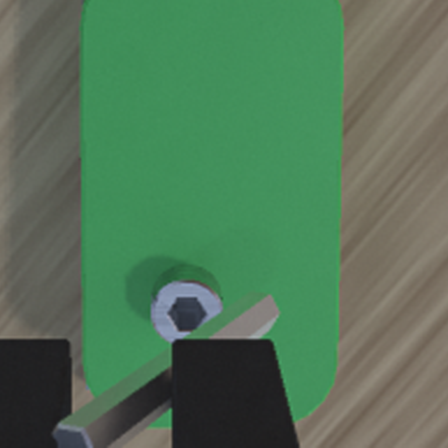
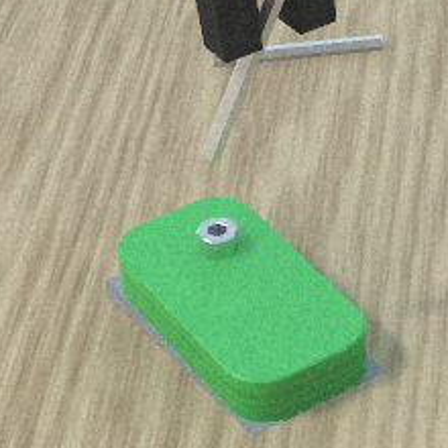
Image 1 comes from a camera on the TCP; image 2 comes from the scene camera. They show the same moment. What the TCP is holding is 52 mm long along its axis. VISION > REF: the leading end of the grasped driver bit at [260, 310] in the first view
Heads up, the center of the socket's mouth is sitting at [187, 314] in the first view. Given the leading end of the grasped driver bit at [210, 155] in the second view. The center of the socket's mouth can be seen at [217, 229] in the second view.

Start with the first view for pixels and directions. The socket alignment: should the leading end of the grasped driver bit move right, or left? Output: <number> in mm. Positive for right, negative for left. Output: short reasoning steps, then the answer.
Tip at [260, 310], socket at [187, 314]
Gap along the axis ≈ 35.6 mm
Pushed straight in, it lands at [244, 204]
Its miss has a component of 66.8 px right
Scale that way ≈ 7.17 px/mm
Offset = 66.8 / 7.17 = 9.3 mm
So: -9.3

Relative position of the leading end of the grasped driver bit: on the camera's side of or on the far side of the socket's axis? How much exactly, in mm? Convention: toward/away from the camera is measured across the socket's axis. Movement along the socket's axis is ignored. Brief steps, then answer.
The first view: tip at [260, 310], socket at [187, 314]
The second view: tip at [210, 155], socket at [217, 229]
Let g be the gap along the axis, d the offset away from the first view's camera, and s the offset to the right in the first view
s ≈ 9.3 mm
In the first view it looks -0.3 mm out along the axis: 0.4 g + 0.91 d - 0.05 s = -0.3
In the second view it looks 16.8 mm out along the axis: 0.79 g + 0.52 d - 0.33 s = 16.8
Solving: g = 35.2 mm, d = -15.3 mm
So: 15.3 mm to the camera's side

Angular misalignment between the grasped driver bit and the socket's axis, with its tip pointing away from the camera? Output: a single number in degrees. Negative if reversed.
12

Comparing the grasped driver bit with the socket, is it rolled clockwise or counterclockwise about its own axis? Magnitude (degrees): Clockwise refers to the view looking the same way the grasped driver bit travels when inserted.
0°

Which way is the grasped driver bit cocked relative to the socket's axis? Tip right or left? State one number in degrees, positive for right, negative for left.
20

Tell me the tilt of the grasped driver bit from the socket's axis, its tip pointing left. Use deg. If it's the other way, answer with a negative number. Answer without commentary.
-20

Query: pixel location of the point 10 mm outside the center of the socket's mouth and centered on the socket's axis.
[188, 346]

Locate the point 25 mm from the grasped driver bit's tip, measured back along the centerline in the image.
[184, 366]

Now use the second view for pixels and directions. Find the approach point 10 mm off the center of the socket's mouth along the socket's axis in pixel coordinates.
[213, 197]

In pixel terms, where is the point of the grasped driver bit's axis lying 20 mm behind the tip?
[238, 85]

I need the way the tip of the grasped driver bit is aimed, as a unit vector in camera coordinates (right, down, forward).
[-0.39, 0.73, 0.56]

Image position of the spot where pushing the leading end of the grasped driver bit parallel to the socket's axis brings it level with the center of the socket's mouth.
[223, 275]
